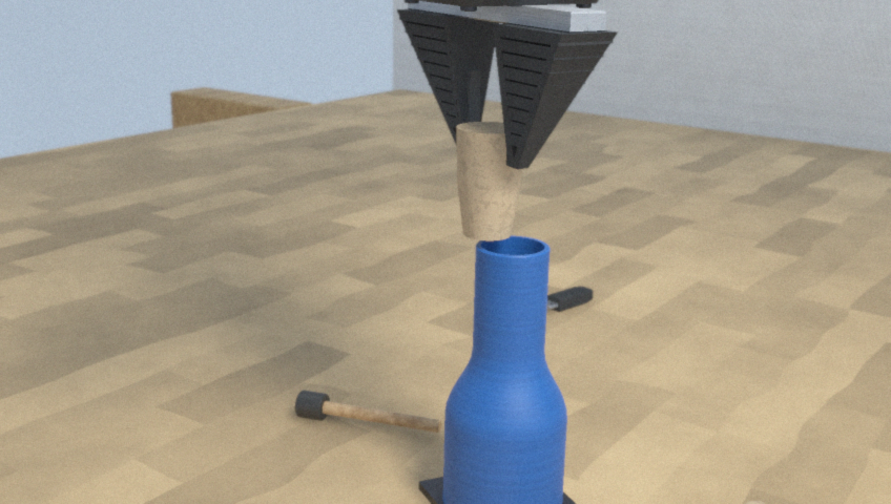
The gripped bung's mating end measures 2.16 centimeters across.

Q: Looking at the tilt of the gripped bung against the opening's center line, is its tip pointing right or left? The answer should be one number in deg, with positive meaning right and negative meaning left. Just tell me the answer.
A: 0.0

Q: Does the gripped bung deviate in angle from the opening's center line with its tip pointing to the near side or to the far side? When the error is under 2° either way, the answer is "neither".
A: neither

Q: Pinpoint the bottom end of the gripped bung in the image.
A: [487, 234]

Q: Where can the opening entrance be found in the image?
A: [512, 245]

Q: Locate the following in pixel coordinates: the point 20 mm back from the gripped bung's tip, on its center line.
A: [488, 177]

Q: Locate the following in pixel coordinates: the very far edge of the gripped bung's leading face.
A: [487, 227]

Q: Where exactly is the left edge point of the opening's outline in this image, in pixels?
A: [480, 244]

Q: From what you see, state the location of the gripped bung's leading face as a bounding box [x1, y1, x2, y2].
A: [463, 227, 511, 240]

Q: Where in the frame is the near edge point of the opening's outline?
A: [512, 255]

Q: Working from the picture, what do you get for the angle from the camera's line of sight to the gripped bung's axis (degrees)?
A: 74.0

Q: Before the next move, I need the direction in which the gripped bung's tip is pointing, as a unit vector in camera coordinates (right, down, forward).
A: [-0.02, 0.96, 0.29]

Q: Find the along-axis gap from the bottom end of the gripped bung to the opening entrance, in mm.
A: 3.4

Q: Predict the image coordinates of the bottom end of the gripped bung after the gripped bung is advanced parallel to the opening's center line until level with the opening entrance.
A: [486, 243]

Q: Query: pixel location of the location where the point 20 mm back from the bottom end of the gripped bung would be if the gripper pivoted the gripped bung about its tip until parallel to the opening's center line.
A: [488, 177]

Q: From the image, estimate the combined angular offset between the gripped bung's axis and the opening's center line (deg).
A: 0.0
